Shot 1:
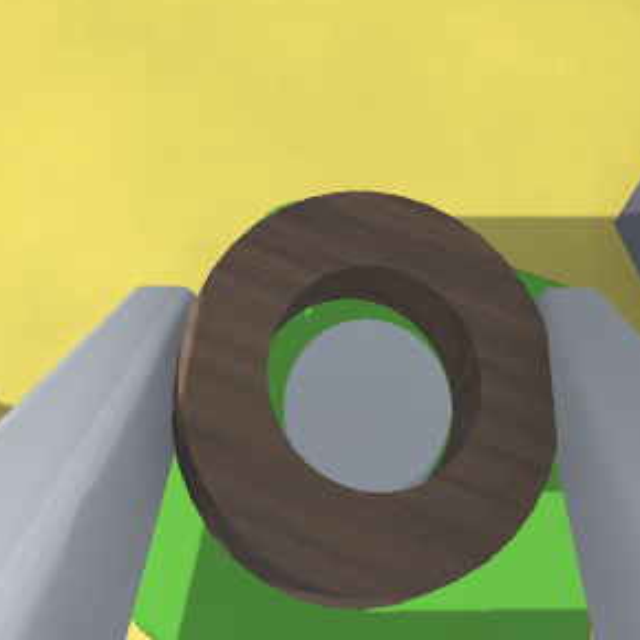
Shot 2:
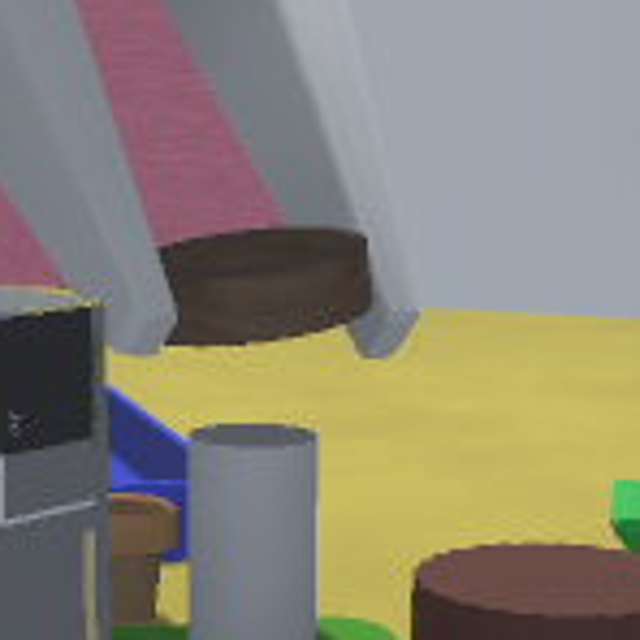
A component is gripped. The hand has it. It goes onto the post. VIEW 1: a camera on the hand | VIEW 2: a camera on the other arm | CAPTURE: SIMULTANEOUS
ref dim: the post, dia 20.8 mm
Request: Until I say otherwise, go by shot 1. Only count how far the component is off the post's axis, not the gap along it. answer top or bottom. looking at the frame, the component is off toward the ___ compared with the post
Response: bottom
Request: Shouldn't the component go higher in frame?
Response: Yes
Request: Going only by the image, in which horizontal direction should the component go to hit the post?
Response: Rightward
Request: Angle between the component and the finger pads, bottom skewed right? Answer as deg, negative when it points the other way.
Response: -13
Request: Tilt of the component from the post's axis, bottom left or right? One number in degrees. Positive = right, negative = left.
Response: -9
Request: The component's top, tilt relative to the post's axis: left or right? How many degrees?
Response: Right, 9 degrees
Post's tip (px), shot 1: (367,402)
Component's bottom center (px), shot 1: (354,399)
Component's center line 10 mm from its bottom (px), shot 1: (375,373)
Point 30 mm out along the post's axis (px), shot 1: (388,323)
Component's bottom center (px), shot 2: (254,316)
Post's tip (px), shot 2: (253,434)
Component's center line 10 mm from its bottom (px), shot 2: (246,254)
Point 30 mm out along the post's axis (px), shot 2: (254,246)
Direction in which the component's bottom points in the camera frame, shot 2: [0.10, 0.92, 0.37]
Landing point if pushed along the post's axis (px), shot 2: (253,428)
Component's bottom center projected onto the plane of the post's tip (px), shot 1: (345,440)
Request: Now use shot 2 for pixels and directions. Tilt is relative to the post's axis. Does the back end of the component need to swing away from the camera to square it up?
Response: Yes
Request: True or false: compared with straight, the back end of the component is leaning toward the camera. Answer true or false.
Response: true
